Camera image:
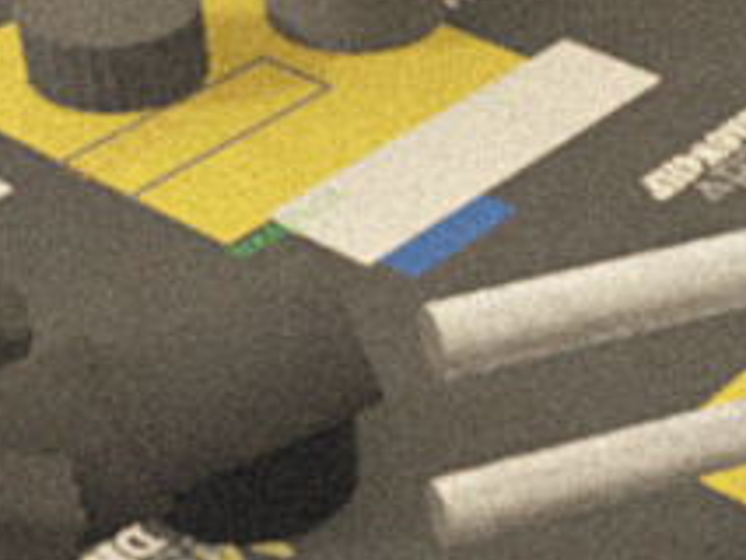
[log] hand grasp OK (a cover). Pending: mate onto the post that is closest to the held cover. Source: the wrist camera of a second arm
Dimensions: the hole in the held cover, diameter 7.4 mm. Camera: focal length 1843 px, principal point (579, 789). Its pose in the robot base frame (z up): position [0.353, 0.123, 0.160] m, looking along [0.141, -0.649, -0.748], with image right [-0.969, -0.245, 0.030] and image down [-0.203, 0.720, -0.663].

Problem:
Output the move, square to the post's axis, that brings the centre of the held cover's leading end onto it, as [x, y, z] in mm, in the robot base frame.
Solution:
[-2.1, 2.6, -1.6]

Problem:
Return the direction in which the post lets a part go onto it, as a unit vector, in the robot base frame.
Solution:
[-0.78, -0.63, 0.00]

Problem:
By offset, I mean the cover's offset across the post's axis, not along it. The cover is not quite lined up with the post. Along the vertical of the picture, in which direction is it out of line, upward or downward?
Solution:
Upward

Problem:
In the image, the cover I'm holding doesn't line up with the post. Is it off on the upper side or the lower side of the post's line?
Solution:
upper

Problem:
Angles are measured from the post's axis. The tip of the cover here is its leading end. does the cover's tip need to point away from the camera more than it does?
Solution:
yes

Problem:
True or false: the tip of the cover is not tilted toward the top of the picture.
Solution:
False

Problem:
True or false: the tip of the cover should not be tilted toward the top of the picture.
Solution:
True
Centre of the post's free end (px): (432, 342)
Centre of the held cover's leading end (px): (353, 325)
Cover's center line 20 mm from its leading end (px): (160, 408)
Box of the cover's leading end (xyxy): [319, 248, 386, 400]
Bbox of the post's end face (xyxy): [419, 305, 446, 379]
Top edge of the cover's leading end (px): (319, 248)
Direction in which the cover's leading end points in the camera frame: [0.91, -0.41, 0.03]
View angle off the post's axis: 73.4°
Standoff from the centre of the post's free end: 7 mm
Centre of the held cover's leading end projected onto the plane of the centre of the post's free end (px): (419, 310)
